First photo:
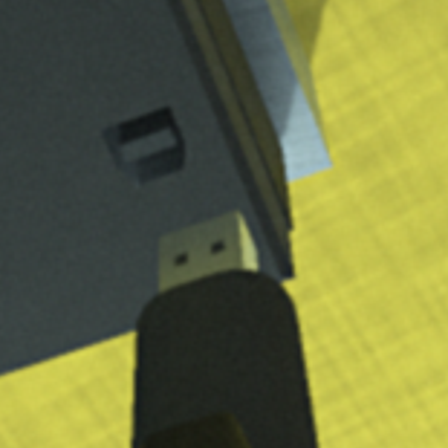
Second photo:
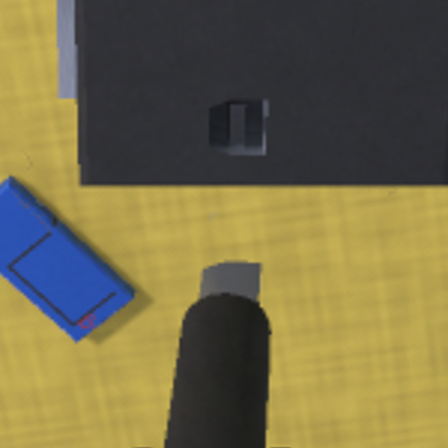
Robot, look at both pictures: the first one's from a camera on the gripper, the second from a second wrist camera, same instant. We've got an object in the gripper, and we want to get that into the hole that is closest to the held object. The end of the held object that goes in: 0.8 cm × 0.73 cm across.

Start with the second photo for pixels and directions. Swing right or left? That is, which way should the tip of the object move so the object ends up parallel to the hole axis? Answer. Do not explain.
left
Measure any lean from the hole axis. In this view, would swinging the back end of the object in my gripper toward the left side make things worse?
Yes
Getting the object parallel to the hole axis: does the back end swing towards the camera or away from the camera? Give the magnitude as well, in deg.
away, 0.2 degrees
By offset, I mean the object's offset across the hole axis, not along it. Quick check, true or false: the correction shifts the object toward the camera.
True
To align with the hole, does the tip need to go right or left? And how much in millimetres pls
right, 1.8 mm
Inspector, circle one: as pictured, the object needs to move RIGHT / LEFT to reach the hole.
Right
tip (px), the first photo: (212, 253)
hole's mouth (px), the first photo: (147, 148)
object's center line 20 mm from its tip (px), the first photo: (219, 380)
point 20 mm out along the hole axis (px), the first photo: (138, 222)
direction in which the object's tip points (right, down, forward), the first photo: [0.04, -0.34, 0.94]
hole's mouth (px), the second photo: (237, 127)
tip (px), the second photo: (231, 287)
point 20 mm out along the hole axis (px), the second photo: (241, 196)
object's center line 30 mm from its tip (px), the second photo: (216, 436)
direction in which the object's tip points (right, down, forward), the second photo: [0.04, -0.40, 0.92]
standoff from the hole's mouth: 29.9 mm
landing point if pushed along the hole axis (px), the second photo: (227, 175)
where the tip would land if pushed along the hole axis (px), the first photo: (211, 136)
